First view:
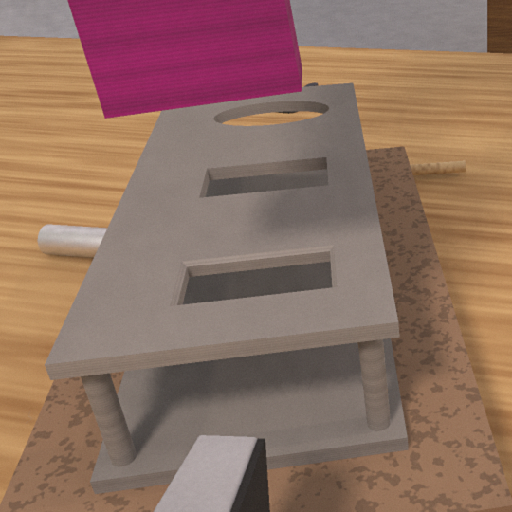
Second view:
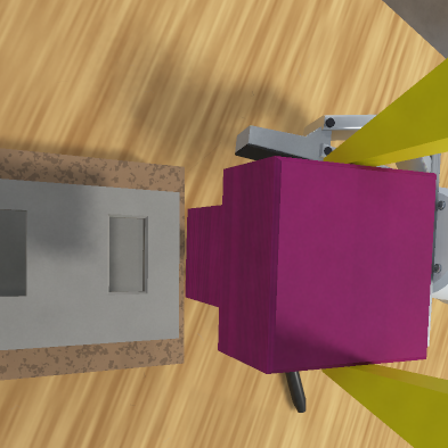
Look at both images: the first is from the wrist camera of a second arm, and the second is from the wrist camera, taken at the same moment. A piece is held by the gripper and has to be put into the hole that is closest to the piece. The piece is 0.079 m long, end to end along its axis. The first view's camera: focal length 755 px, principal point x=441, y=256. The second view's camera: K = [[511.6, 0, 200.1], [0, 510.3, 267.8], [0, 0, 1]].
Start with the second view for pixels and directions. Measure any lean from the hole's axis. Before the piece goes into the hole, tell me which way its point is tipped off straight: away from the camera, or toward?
Away

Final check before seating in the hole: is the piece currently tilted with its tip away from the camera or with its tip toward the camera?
It is tilted with its tip 4° away from the camera.

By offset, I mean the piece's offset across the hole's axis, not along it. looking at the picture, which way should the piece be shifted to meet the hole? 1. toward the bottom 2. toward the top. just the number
2

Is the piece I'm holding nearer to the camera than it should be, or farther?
It's farther than it should be.

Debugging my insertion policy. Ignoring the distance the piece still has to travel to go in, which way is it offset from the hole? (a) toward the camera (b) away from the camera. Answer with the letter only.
b

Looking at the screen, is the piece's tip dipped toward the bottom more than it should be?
No

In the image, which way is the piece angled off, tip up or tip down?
Tip up

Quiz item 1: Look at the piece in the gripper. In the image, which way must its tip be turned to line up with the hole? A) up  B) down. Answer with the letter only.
B
